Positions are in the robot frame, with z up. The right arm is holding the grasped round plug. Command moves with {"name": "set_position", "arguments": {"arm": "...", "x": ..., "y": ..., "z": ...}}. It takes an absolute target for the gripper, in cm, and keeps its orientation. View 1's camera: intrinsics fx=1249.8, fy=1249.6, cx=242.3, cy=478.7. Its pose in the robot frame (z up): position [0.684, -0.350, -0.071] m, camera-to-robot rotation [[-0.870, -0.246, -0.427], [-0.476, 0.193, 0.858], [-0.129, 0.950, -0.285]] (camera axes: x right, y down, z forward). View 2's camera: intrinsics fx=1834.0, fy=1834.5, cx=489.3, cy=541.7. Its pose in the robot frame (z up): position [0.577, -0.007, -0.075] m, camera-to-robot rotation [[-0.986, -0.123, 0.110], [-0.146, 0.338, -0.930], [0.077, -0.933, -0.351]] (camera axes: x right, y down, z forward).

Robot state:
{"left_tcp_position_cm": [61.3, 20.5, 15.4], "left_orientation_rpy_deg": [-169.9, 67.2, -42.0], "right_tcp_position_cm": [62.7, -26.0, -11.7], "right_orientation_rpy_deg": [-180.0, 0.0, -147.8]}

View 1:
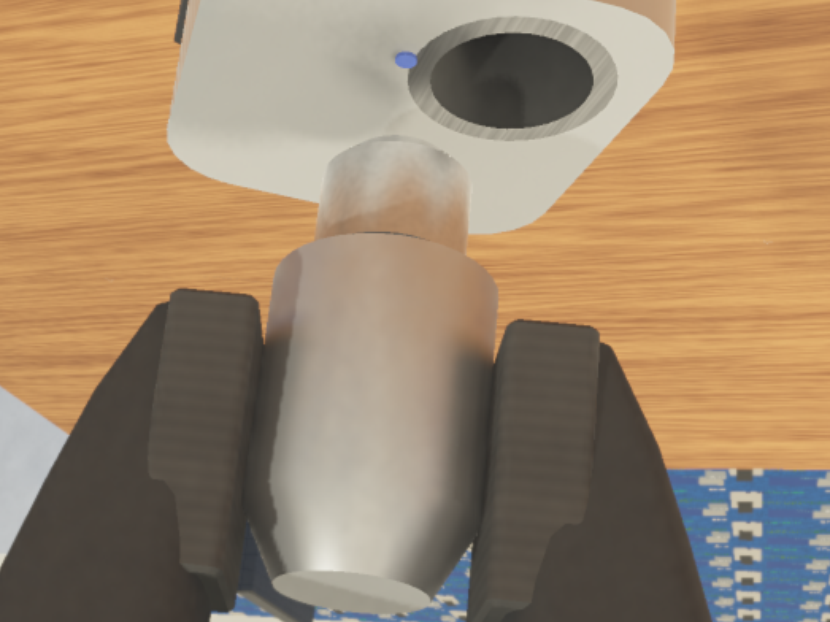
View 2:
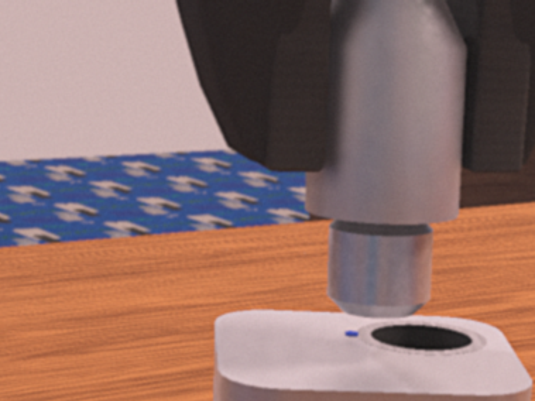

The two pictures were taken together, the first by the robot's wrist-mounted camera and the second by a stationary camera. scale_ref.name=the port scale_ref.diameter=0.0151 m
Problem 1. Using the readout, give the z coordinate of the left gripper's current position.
15.4 cm

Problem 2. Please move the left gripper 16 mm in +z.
{"name": "set_position", "arguments": {"arm": "left", "x": 61.3, "y": 20.5, "z": 17.0}}
